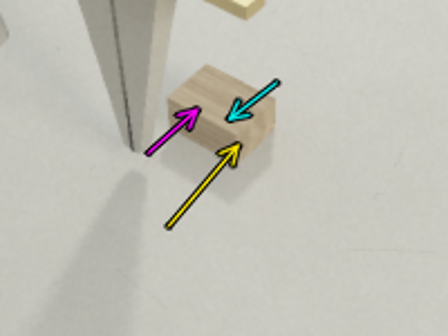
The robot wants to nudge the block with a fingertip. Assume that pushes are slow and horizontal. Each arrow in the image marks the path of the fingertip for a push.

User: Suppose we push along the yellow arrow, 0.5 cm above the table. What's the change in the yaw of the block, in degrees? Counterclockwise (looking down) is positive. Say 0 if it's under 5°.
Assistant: 16
